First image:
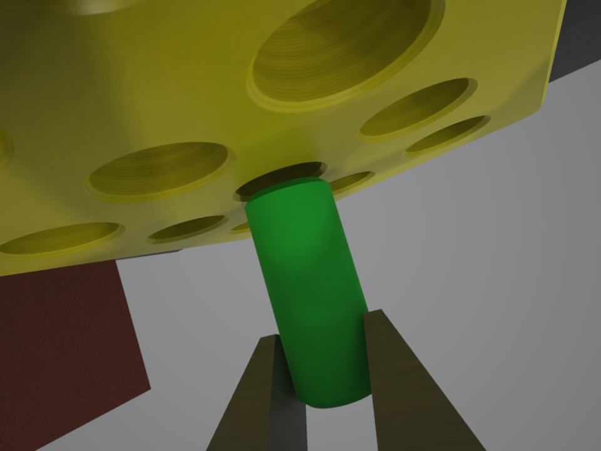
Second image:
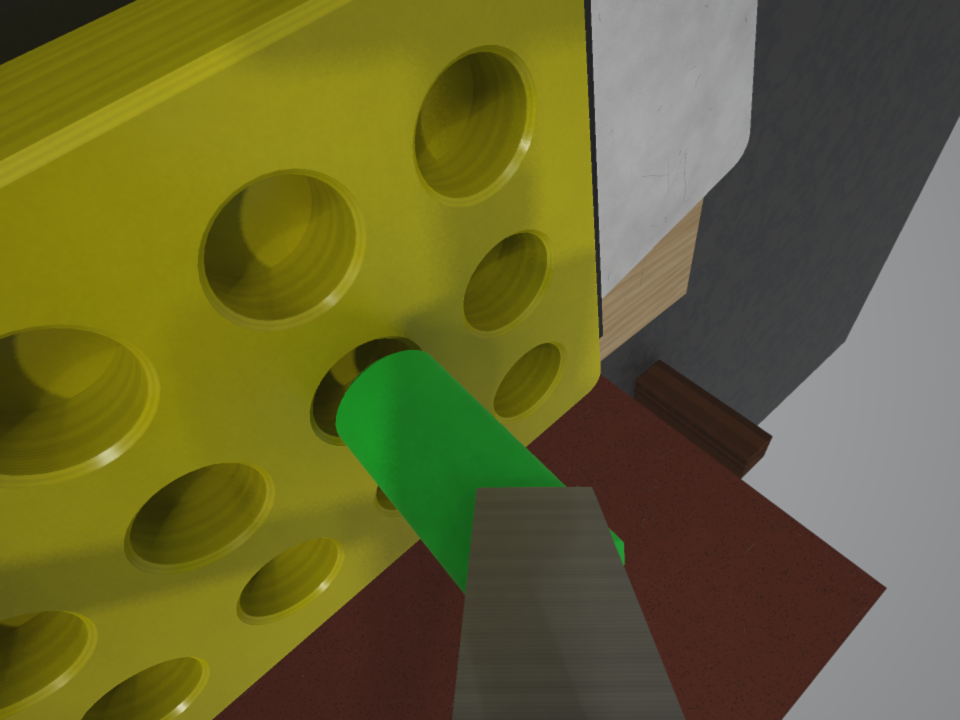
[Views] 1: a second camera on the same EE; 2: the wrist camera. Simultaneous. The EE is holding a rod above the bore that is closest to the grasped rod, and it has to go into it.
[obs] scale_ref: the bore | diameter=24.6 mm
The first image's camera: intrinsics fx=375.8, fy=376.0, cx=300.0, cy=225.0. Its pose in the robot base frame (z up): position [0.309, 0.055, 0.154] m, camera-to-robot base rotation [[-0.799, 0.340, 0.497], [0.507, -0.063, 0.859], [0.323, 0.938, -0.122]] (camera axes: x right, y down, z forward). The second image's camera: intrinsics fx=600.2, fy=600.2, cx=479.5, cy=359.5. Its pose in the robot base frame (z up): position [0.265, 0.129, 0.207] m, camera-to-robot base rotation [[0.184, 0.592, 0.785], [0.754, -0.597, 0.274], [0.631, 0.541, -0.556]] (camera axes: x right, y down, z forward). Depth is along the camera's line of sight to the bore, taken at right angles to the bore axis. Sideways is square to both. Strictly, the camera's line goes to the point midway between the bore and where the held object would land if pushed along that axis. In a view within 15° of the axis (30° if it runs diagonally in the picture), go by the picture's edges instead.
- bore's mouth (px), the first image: [280, 183]
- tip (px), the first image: [285, 190]
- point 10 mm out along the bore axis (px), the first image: [292, 217]
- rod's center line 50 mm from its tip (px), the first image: [338, 369]
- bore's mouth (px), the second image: [371, 392]
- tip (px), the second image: [384, 393]
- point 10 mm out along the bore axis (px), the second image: [398, 422]
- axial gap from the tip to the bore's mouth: 2 mm
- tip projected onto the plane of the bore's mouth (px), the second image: [379, 388]
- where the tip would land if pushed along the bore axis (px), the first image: [283, 183]
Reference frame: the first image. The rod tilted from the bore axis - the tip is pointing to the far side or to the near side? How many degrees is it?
near side, 1 deg
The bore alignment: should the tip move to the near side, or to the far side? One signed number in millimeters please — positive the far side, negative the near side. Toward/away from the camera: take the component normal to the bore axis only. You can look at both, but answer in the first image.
-2
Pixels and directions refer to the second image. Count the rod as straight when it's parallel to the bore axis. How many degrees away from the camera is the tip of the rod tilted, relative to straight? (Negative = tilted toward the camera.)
-3°
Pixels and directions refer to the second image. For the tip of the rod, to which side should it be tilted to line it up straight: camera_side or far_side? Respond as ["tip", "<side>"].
["tip", "far_side"]
